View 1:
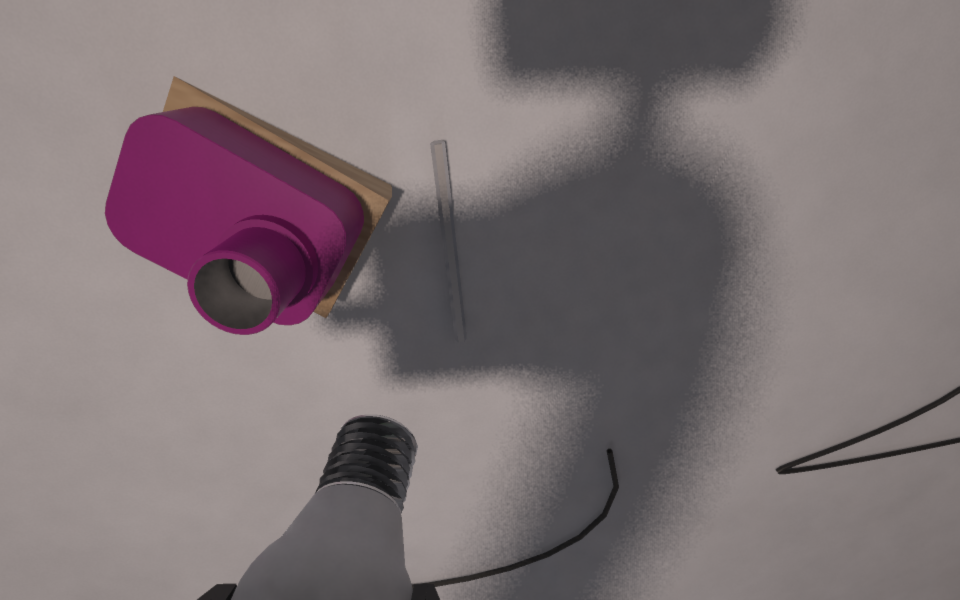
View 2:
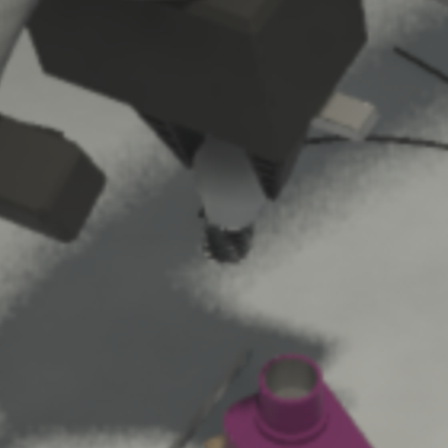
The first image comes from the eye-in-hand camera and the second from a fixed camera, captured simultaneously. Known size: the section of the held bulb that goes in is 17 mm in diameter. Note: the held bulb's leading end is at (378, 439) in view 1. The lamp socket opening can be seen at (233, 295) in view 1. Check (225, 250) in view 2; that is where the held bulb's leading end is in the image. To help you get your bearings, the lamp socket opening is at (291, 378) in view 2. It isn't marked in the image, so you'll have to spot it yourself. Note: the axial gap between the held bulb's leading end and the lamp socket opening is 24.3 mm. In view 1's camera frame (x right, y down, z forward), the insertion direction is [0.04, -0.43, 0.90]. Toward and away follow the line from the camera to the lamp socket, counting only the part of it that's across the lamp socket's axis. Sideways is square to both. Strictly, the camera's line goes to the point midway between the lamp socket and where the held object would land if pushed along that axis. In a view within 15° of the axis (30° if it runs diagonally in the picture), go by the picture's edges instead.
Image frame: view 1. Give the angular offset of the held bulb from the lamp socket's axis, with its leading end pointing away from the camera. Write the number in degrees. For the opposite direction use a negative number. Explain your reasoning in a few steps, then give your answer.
If it were straight, the held bulb would be seen about 42° from end-on
It's seen about 52° from end-on
Its tail end leans 52 - 42 = 10° away from the camera, so its leading end points toward the camera
Final answer: -10
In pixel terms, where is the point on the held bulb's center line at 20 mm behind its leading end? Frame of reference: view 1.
(351, 528)
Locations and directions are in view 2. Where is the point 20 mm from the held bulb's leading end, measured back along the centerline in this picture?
(231, 206)
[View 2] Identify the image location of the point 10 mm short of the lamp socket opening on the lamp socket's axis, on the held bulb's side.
(291, 359)
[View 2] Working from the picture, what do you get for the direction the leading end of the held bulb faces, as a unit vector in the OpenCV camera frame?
[-0.22, 0.75, 0.63]
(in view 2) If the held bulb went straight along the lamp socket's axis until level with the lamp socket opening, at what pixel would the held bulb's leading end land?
(228, 296)
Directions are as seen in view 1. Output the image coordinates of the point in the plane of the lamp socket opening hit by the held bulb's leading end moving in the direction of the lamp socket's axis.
(399, 375)
